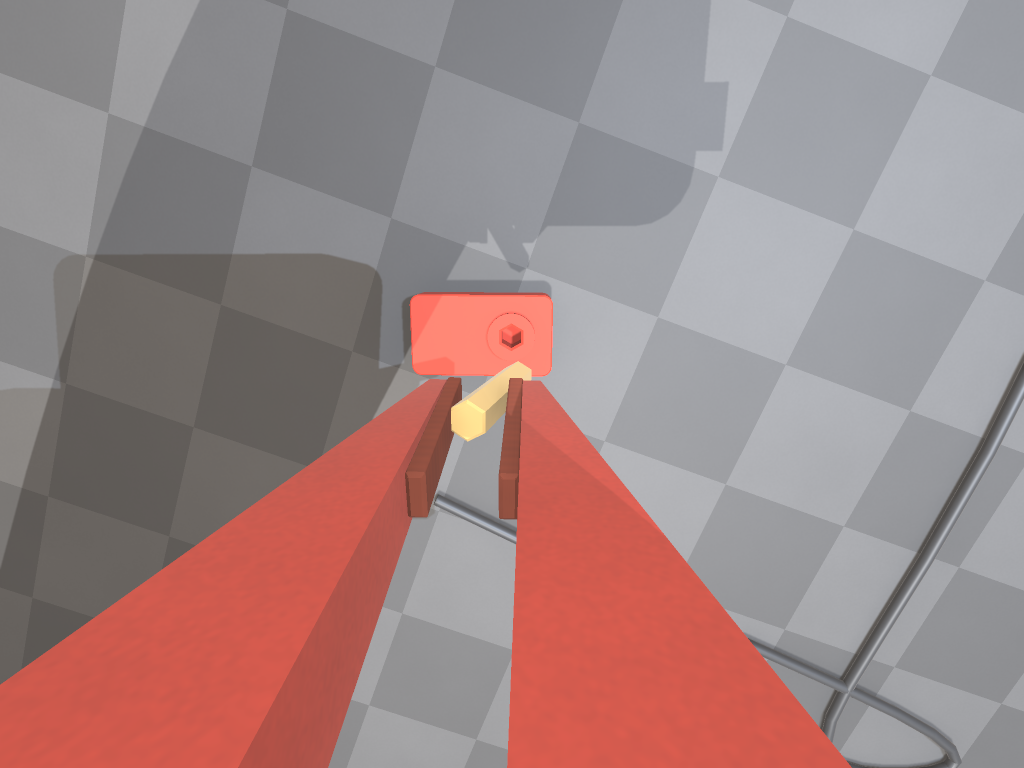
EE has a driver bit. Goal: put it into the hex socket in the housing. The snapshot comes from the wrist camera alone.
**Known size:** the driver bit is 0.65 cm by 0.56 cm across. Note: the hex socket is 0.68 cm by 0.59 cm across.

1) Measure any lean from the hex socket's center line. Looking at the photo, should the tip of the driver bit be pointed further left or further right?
It should be pointed further left.

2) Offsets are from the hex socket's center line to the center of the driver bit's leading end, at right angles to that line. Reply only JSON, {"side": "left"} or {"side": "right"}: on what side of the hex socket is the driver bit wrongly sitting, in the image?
{"side": "right"}
